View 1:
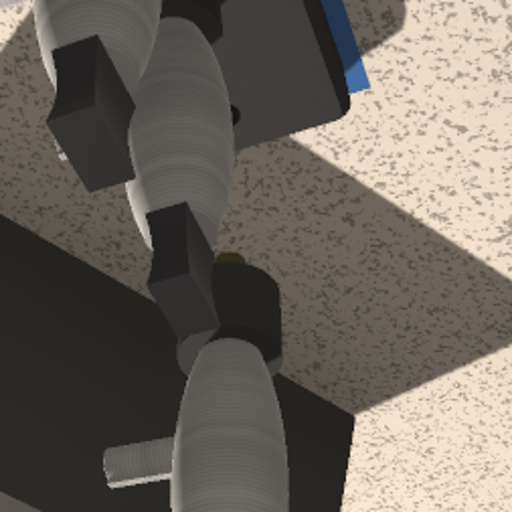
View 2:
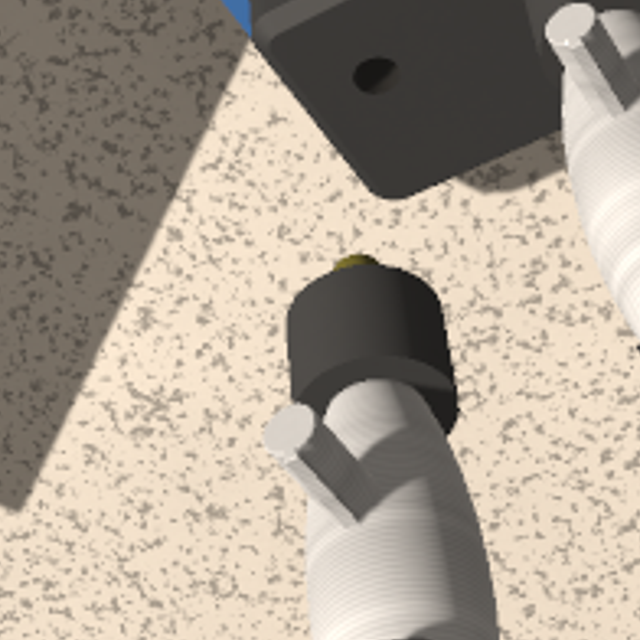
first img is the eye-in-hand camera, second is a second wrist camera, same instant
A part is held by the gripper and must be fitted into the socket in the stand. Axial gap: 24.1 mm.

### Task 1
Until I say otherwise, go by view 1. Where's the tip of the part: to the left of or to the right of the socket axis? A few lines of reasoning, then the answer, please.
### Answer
Tip at [229, 261], socket at [225, 116]
Gap along the axis ≈ 24.1 mm
Pushed straight in, it lands at [219, 136]
Its miss has a component of 7.8 px to the left
Scale that way ≈ 7.12 px/mm
Offset = 7.8 / 7.12 = 1.1 mm
So: Left

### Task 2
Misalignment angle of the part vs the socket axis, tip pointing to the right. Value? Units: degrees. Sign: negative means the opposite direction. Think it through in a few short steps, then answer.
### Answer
Tip at [229, 261]
30 mm back along its center line: [229, 465]
If it were straight, that would be at [247, 466]
The difference has a component of 17.3 px to the left
At about 9.29 px/mm, that's 17.3 / 9.29 = 1.9 mm
Its rear end leans asin(1.9 / 30) = 4° that way, so its tip points to the right
So: +4

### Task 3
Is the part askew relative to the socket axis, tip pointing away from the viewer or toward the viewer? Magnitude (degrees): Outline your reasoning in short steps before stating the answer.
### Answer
If it were straight, the part would be seen about 48° from end-on
It's seen about 47° from end-on
Its rear end leans 48 - 47 = 1° toward the viewer, so its tip points away from the viewer
So: 1° away

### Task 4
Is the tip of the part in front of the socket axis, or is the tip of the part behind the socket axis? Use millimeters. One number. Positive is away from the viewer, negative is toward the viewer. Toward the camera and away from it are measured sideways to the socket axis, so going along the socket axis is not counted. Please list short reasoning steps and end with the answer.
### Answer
View 1: tip at [229, 261], socket at [225, 116]
View 2: tip at [357, 271], socket at [376, 75]
Let g be the gap along the axis, d the offset away from view 1's camera, and s the offset to the right in view 1
s ≈ -1.1 mm
In view 1 it looks 18.4 mm out along the axis: 0.64 g + 0.76 d = 18.4
In view 2 it looks -3.8 mm across the axis (right is positive): -0.99 d + 0.11 s = -3.8
Solving: g = 24.3 mm, d = 3.7 mm
So: +3.7
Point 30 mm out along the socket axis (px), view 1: [240, 276]
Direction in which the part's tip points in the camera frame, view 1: [0.06, -0.71, 0.70]
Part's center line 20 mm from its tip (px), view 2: [382, 461]
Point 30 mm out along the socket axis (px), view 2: [413, 324]
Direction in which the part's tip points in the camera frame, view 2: [-0.04, -0.65, 0.76]
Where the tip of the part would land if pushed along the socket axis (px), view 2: [333, 76]
